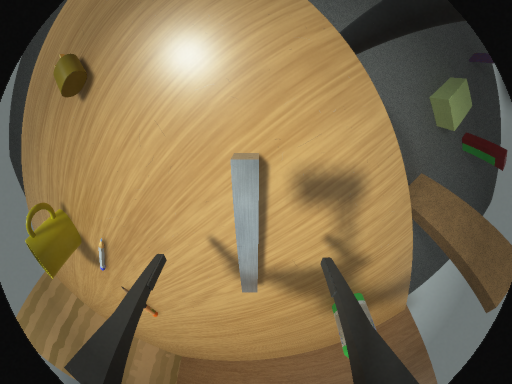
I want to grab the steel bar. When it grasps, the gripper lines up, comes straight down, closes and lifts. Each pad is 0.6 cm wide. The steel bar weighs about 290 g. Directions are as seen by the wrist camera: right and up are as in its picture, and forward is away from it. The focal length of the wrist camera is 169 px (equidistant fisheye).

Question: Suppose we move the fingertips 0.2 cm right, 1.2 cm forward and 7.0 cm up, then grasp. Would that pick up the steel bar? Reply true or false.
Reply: false

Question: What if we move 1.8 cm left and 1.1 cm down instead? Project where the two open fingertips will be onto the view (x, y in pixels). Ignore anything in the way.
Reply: (146, 268) and (291, 279)

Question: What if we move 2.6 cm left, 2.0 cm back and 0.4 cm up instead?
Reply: (115, 255) and (285, 273)

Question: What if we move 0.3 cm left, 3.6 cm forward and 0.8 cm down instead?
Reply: (183, 250) and (300, 253)

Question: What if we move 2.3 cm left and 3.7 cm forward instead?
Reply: (163, 239) and (276, 244)

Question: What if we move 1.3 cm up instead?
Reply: (163, 237) and (323, 240)
